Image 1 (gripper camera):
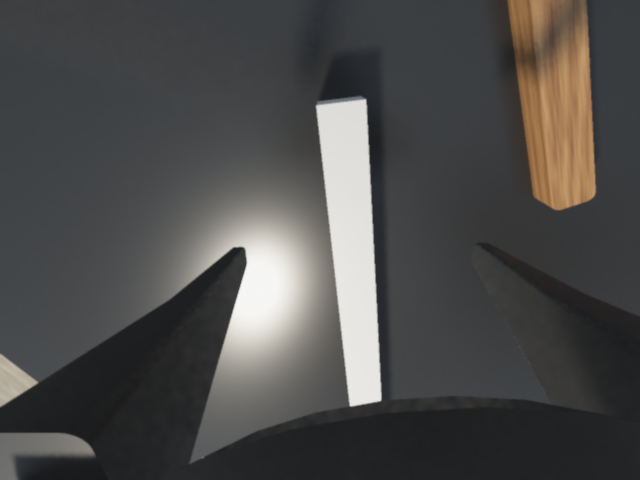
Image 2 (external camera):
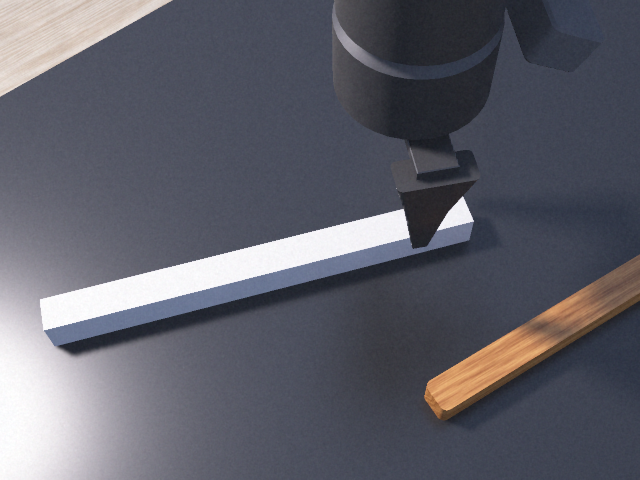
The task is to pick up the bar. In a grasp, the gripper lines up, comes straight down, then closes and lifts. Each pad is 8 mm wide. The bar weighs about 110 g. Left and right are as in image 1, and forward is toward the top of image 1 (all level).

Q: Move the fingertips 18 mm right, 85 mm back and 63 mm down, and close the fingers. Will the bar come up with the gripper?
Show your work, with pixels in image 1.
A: Open fingertips: [308, 323] and [434, 322]
Their height above the table: 6 mm
Way in: clear.
The fingers overlap it by 17 mm from their tips.
Width at the pads: 21 mm
Once gripped, the pads press on it head-on.
Weight: about 110 g
Center of mass: [358, 328], 1 mm horizontally from the middle of where it's gripped
The pads can hold that.
Answer: Yes

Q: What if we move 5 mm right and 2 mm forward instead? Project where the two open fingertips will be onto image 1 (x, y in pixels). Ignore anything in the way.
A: [258, 249] and [487, 245]

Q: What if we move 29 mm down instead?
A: [261, 222] and [446, 219]

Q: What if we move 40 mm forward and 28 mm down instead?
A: [251, 126] and [466, 120]
